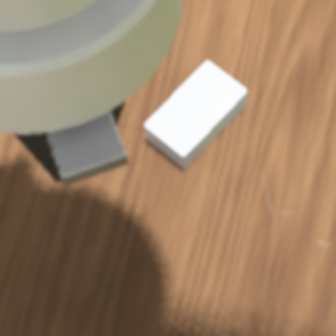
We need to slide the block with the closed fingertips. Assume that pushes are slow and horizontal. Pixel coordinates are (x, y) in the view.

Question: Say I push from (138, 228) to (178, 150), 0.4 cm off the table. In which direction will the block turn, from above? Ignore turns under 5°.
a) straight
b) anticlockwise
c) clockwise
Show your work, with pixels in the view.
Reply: In the view, it goes mostly up.
The center of mass is at (196, 114).
The push's line passes through the center of mass.
Pushing up, through the center of mass, slides it with almost no turn.
Answer: a
